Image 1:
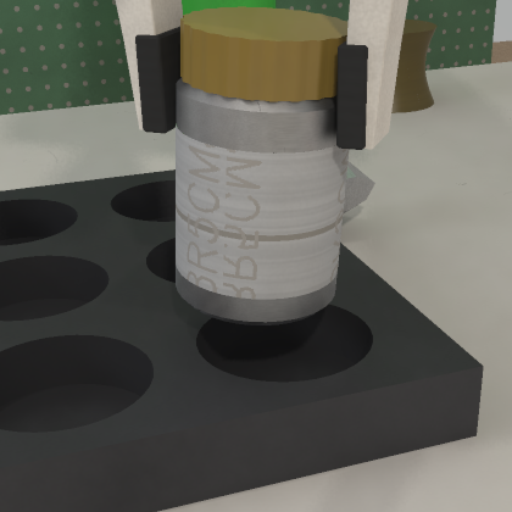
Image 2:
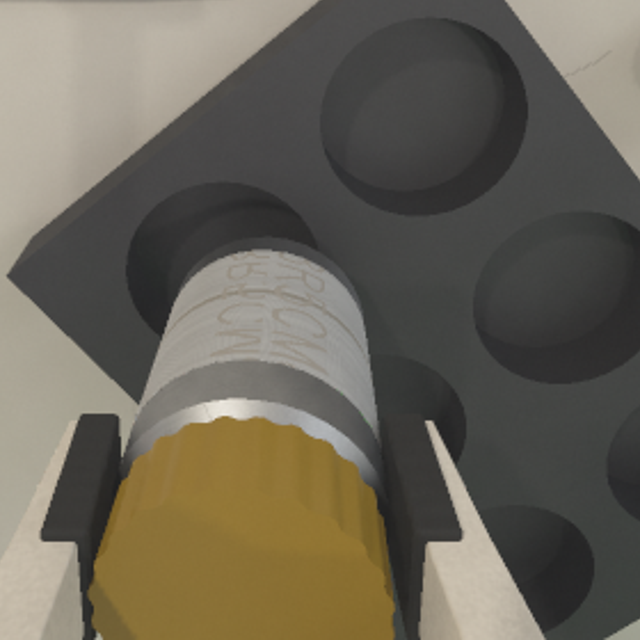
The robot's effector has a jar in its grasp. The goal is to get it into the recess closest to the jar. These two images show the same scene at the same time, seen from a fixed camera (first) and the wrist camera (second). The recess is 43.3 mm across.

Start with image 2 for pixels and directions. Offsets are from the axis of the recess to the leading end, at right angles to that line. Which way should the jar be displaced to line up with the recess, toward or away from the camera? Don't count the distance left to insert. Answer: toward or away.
toward
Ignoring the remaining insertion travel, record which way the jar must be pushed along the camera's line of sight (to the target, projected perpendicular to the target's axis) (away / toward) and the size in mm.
Toward, 5.8 mm
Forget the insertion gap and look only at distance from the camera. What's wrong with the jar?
Too far from the camera.
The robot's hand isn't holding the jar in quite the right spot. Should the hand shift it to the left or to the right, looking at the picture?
It should shift it to the left.
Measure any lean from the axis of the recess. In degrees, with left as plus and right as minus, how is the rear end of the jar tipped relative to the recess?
+4.4°
